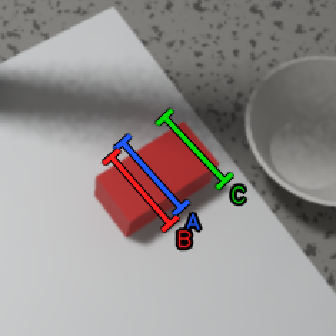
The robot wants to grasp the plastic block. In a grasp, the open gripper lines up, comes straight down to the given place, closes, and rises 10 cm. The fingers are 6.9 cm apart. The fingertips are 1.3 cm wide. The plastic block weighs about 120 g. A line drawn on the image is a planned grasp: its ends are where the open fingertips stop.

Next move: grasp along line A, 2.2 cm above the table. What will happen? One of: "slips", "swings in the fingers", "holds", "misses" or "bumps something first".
holds
